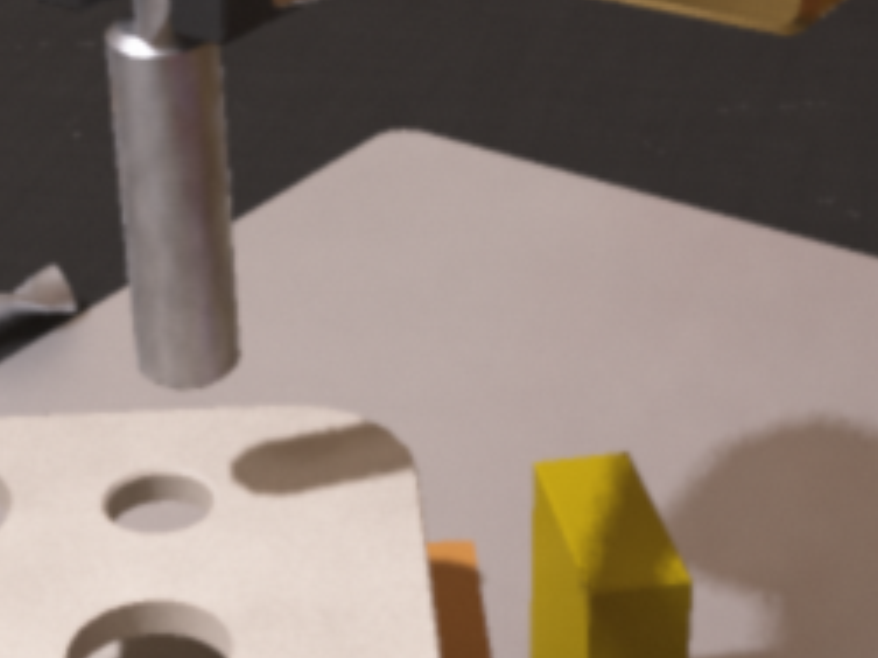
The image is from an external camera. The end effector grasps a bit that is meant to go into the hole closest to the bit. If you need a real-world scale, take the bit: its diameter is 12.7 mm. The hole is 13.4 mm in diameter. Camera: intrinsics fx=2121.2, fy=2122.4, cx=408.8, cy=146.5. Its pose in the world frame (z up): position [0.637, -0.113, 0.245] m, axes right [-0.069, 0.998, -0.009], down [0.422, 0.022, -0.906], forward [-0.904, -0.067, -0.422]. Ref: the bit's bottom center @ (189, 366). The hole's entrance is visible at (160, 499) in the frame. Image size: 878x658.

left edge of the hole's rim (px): (106, 504)
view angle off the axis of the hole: 56°
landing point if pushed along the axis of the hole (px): (196, 487)
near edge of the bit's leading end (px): (191, 389)
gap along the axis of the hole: 17.6 mm
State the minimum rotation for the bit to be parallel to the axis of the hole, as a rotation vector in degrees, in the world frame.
[-1, -2, 0]
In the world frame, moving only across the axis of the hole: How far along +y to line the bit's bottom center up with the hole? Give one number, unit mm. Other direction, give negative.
-4.1
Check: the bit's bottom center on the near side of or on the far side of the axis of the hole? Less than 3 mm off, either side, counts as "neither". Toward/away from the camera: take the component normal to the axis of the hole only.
neither
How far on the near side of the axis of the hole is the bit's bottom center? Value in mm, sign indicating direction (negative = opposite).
-2.0
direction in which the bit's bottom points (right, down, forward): [0.02, 0.89, 0.46]
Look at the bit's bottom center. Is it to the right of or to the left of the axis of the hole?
right
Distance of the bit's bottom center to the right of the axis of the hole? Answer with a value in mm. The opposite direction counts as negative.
4.6
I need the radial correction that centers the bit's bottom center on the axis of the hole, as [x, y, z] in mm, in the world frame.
[2.9, -4.1, 0.0]
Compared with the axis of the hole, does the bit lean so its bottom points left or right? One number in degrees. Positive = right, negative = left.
1
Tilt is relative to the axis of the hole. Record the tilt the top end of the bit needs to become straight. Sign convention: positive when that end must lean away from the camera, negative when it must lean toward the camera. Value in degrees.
2°
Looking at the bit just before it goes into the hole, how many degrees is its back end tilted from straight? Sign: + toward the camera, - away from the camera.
+2°
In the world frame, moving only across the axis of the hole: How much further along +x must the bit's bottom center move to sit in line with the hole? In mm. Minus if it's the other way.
2.9
